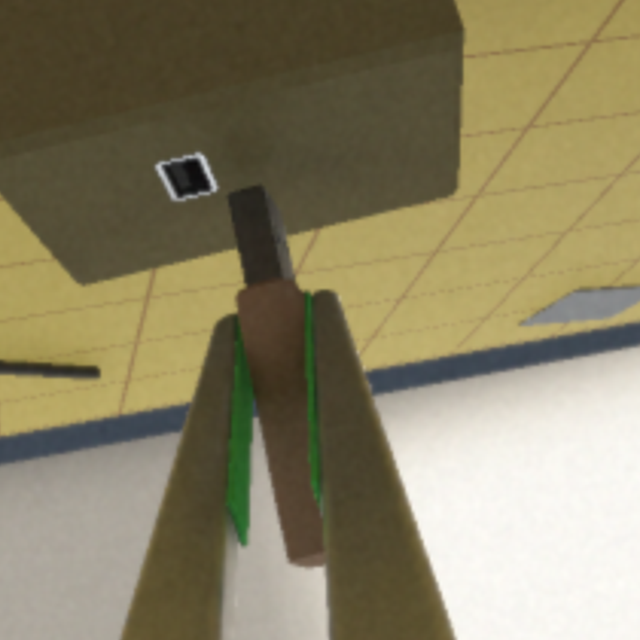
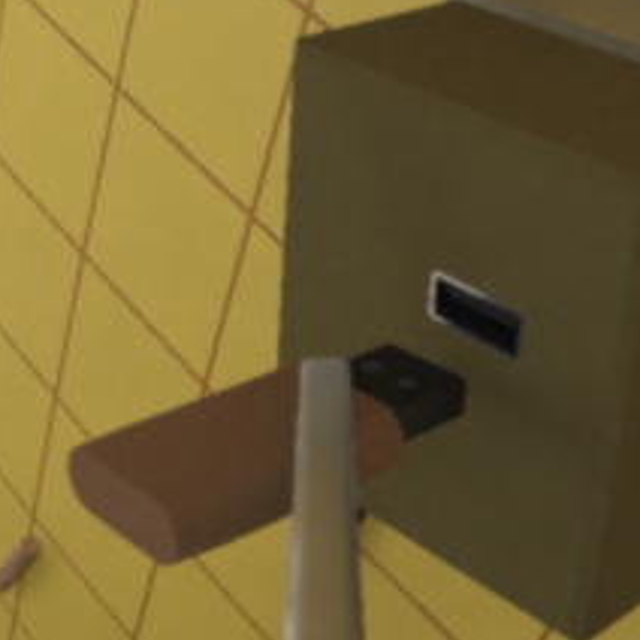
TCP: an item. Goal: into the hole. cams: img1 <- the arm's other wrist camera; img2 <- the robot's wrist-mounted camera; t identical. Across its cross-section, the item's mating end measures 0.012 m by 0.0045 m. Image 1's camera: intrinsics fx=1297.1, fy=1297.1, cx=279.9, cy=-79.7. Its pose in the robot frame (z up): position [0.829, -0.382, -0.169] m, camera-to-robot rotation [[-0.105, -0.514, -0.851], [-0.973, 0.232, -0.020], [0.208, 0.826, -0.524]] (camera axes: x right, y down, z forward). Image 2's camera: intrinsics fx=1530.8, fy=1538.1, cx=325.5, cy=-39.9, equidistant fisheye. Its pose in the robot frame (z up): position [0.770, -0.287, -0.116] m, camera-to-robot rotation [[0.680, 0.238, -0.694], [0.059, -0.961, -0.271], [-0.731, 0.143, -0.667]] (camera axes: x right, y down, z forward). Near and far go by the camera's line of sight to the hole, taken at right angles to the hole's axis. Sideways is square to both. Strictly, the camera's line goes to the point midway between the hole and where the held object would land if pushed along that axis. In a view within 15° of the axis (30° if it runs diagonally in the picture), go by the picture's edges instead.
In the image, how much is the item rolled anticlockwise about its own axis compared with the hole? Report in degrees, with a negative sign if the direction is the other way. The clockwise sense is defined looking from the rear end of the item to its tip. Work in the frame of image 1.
5
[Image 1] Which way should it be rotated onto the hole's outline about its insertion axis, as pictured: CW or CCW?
CW
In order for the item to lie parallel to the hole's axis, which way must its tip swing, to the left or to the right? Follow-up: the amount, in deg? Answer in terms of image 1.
0 degrees
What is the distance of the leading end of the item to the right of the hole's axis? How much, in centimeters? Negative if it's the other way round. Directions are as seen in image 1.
0.74
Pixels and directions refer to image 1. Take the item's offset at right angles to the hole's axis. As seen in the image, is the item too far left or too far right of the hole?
Too far right
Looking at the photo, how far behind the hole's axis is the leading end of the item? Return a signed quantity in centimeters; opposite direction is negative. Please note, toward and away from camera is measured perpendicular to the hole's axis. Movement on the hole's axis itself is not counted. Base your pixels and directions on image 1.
0.17
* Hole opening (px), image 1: [187, 177]
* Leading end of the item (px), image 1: [254, 202]
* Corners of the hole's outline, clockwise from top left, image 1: [159, 164], [198, 155], [213, 189], [177, 198]
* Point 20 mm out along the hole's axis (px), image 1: [217, 339]
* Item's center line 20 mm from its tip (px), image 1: [289, 367]
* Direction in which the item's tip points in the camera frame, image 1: [-0.21, -0.84, 0.50]
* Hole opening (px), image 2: [475, 315]
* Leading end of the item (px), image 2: [427, 377]
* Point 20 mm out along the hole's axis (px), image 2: [340, 375]
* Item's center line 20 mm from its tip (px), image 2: [285, 438]
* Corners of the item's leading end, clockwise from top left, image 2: [389, 341], [468, 377], [466, 414], [388, 377]
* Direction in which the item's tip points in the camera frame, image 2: [0.75, -0.14, 0.65]
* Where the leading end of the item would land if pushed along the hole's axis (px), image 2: [453, 364]
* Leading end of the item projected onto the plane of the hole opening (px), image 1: [247, 170]
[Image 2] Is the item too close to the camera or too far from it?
Too far
